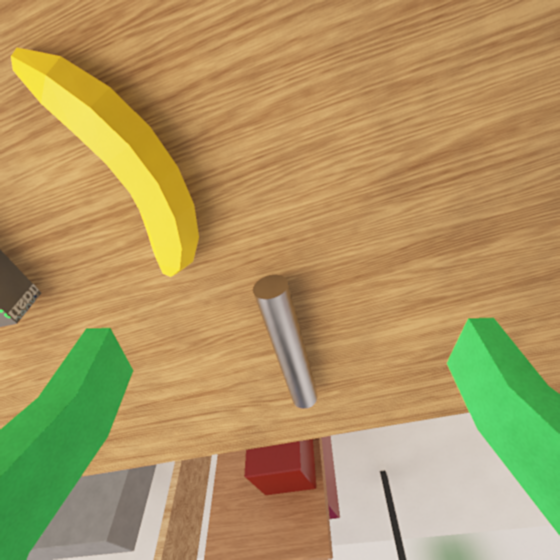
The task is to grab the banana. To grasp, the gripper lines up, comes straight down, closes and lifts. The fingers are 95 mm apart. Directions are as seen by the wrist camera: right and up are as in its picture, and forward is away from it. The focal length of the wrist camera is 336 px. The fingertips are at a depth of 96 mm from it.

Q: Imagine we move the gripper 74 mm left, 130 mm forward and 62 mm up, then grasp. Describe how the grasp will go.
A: It's held firmly, and lifts cleanly.

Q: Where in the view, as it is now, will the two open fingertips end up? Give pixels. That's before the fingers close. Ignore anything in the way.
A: [103, 217] and [243, 213]

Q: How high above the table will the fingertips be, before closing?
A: 4 mm
